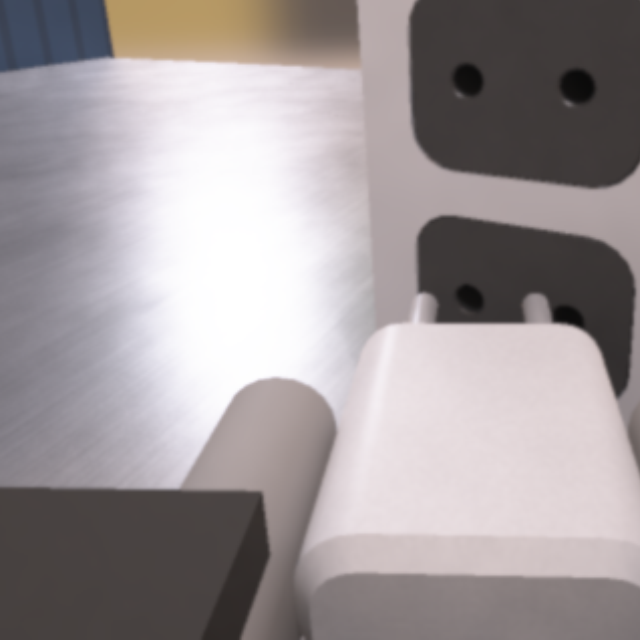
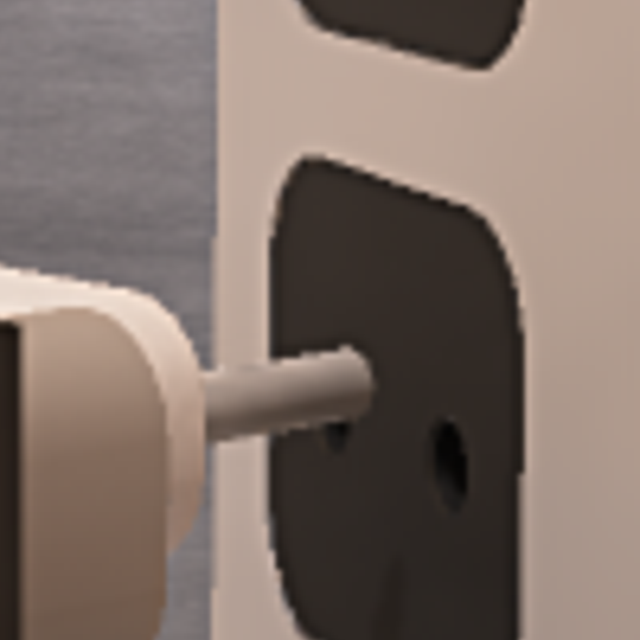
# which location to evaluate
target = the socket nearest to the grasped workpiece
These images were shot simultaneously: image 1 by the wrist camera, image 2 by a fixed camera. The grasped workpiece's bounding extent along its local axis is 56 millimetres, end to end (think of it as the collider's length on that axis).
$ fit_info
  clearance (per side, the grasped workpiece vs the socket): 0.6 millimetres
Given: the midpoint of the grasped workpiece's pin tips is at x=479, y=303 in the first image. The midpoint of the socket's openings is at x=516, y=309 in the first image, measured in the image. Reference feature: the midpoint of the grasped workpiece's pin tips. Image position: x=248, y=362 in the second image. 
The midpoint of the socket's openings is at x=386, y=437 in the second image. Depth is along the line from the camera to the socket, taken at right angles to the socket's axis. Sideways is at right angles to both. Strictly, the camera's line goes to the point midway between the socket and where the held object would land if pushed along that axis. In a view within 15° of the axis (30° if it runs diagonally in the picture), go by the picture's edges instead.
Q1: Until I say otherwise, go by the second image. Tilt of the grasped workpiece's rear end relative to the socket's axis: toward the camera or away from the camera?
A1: Toward
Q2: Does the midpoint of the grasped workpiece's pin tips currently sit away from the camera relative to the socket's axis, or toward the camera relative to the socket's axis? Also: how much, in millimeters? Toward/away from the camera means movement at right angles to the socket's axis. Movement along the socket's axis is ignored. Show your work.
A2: The second image: tip at x=248, y=362, socket at x=386, y=437
The first image: tip at x=479, y=303, socket at x=516, y=309
Let g be the gap along the axis, d the offset away from the second image's camera, and s the offset downward in the second image
s ≈ -5.3 mm
In the second image it looks 8.5 mm out along the axis: 0.92 g + 0.39 d = 8.5
In the first image it looks -5.7 mm across the axis (right is positive): -0.75 d + 0.66 s = -5.7
Solving: g = 8.0 mm, d = 2.9 mm
=> 2.9 mm away
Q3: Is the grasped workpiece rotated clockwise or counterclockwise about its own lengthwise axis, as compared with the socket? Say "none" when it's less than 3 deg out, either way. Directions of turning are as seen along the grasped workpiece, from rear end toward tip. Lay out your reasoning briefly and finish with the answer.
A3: Across its tip, its midline runs from x=248, y=394 to x=248, y=330
Matched to the socket, that would run from x=248, y=394 to x=248, y=330
So it's rolled about 0°
=> none
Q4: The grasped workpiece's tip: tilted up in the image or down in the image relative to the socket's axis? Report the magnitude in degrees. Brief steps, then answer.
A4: Tip at x=248, y=362
10 mm back along its center line: x=134, y=381
If it were straight, that would be at x=101, y=371
The difference has a component of 12.3 px down in the image
At about 15.88 px/mm, that's 12.3 / 15.88 = 0.8 mm
Its rear end leans asin(0.8 / 10) = 5° that way, so its tip points up in the image
=> 5 deg up
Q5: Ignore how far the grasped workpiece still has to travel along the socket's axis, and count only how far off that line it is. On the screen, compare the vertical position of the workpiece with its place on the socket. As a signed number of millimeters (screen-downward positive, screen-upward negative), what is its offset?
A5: -5.3 mm
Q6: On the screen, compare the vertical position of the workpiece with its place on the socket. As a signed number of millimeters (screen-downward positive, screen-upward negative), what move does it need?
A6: +5.3 mm
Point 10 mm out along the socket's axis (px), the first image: x=496, y=337
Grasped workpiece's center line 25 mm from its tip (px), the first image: x=480, y=397
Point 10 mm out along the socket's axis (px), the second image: x=241, y=447
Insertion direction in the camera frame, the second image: [0.94, -0.04, 0.35]
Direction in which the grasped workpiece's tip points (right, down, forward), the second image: [0.73, -0.08, 0.68]
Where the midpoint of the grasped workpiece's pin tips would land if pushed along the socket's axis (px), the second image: x=363, y=356
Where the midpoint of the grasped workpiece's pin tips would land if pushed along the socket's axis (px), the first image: x=496, y=282
